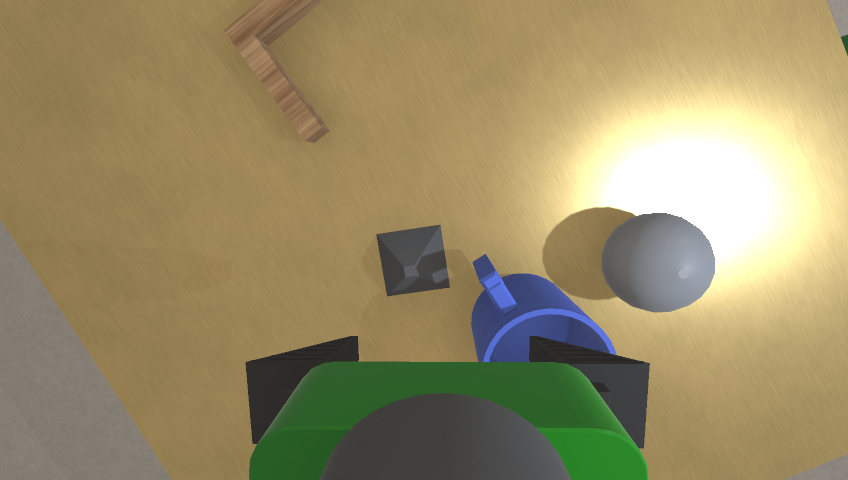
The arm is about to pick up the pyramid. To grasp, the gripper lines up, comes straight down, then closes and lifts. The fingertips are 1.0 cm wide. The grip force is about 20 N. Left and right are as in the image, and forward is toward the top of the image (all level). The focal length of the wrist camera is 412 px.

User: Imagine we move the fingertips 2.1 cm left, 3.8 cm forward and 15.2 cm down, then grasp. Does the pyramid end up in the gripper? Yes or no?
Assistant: No
